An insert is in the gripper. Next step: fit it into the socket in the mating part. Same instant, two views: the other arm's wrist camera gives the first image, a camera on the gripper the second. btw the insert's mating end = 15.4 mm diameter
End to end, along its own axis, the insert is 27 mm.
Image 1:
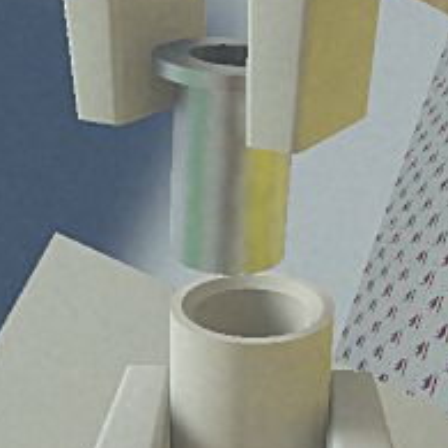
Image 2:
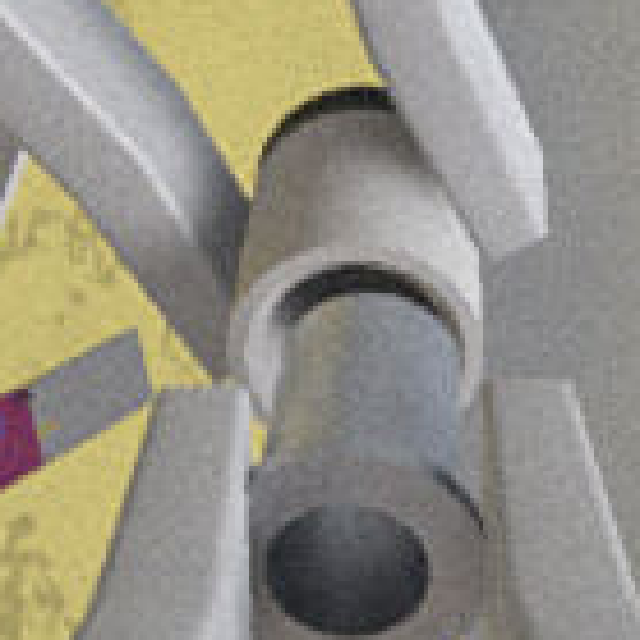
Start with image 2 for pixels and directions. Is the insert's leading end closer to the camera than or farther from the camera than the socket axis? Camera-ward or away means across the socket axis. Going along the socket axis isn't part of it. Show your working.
Image 2: tip at (370,370), socket at (355,354)
Image 1: tip at (227,250), socket at (252,304)
Let g be the gap along the axis, d the offset away from image 2's camera, and s the offset to the right in image 2
s ≈ 1.4 mm
In image 2 it looks 1.2 mm out along the axis: 0.54 g + 0.84 d - 0.01 s = 1.2
In image 1 it looks 7.1 mm out along the axis: 0.9 g + 0.37 d + 0.23 s = 7.1
Solving: g = 9.4 mm, d = -4.6 mm
=> Closer

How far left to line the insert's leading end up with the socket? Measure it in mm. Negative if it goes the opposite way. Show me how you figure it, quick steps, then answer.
Tip at (370,370), socket at (355,354)
Gap along the axis ≈ 9.4 mm
Pushed straight in, it lands at (373,312)
Its miss has a component of 16.1 px right
Scale that way ≈ 11.11 px/mm
Offset = 16.1 / 11.11 = 1.4 mm
=> 1.4

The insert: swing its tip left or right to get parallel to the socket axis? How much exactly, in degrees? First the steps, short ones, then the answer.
Tip at (370,370)
20 mm back along its center line: (354,515)
If it were straight, that would be at (363,515)
The difference has a component of 9.4 px left
At about 13.18 px/mm, that's 9.4 / 13.18 = 0.7 mm
Its rear end leans asin(0.7 / 20) = 2° that way, so its tip points right
=> 2° left

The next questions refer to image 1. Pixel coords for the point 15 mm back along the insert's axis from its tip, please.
(232,144)

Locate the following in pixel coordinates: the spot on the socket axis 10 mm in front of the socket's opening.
(254,238)

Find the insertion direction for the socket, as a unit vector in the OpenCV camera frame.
[-0.05, 0.93, 0.36]

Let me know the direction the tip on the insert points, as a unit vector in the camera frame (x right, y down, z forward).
[-0.08, 0.92, 0.37]

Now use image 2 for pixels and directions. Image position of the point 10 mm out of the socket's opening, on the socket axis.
(351,418)

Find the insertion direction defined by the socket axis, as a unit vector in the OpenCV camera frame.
[-0.02, -0.41, 0.91]

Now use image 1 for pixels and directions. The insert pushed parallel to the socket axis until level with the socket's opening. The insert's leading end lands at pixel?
(226,313)
